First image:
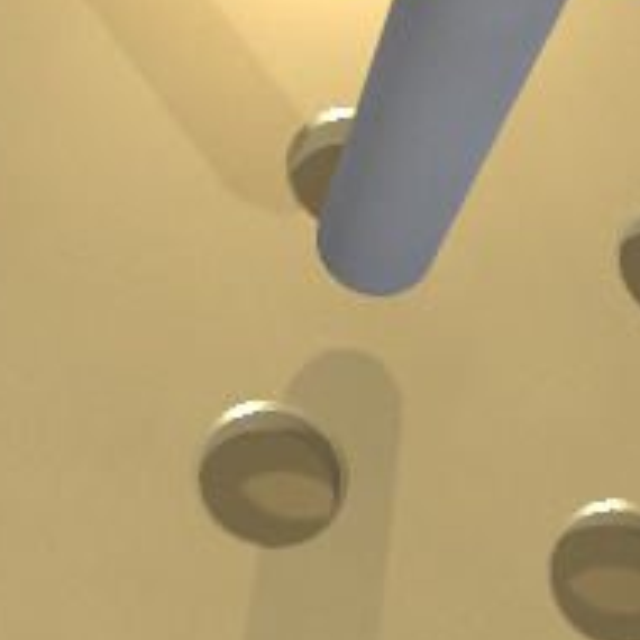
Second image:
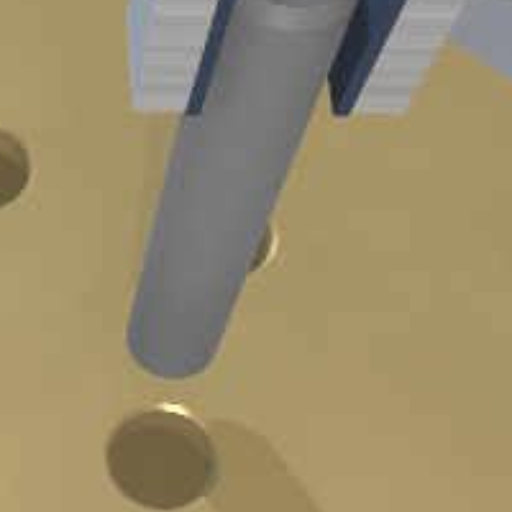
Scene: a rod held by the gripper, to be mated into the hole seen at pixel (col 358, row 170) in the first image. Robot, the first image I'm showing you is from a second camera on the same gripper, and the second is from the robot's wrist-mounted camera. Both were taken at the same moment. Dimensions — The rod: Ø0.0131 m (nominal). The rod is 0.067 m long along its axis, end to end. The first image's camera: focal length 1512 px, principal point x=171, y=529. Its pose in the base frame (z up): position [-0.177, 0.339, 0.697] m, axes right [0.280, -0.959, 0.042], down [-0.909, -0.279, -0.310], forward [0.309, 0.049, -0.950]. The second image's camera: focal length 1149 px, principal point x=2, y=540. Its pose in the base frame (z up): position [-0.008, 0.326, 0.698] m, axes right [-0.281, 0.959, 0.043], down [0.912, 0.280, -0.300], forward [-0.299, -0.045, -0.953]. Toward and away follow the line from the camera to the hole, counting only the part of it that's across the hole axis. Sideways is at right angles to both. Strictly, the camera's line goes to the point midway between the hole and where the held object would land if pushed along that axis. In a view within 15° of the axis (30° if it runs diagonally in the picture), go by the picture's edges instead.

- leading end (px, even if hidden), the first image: x=373, y=246
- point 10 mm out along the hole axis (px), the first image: x=372, y=122
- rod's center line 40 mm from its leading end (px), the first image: x=462, y=34
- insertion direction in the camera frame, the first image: [-0.04, 0.31, 0.95]
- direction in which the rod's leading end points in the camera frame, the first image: [-0.06, 0.27, 0.96]
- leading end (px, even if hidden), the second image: x=170, y=342
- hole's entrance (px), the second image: x=163, y=457
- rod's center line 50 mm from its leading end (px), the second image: x=249, y=99
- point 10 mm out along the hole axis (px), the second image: x=176, y=430
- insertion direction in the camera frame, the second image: [-0.04, 0.30, 0.95]
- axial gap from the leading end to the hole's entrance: 8.1 mm
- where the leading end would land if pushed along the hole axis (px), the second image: x=160, y=367
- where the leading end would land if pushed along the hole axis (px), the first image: x=361, y=280
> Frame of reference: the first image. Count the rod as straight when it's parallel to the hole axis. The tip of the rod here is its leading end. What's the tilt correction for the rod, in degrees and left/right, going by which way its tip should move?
2° right
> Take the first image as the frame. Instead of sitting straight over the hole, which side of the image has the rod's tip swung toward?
Left
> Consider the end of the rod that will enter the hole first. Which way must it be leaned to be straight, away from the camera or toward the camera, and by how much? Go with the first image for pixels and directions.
Toward the camera, 2°
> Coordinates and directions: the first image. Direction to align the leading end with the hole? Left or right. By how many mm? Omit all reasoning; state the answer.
left, 4.3 mm
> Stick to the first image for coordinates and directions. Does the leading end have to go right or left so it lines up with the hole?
left
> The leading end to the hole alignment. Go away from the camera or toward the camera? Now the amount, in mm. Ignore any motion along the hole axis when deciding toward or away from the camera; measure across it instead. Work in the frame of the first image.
away, 13.8 mm
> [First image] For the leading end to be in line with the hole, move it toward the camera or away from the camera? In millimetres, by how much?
away, 13.8 mm
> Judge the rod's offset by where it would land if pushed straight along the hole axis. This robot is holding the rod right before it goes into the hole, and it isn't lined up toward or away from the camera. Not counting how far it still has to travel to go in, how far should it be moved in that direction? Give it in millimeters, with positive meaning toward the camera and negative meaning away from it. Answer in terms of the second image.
+13.4 mm
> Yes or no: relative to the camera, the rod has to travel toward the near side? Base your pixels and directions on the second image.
Yes
